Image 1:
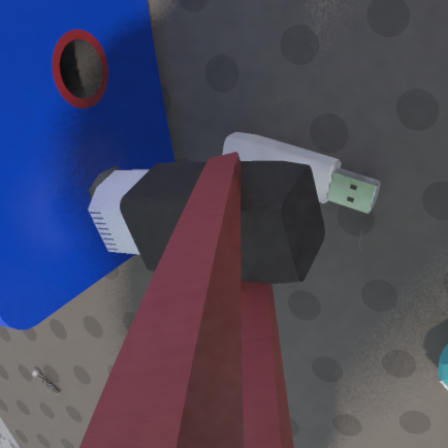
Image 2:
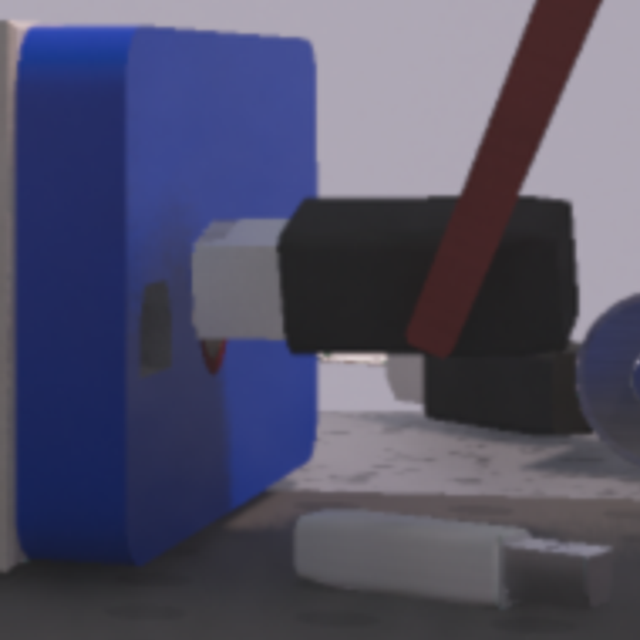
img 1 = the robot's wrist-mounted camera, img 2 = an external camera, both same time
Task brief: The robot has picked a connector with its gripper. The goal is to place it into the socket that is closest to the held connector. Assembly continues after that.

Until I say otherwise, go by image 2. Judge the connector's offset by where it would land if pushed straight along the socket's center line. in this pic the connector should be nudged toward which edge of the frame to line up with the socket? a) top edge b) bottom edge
b

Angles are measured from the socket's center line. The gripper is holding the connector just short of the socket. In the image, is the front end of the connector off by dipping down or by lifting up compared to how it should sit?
down
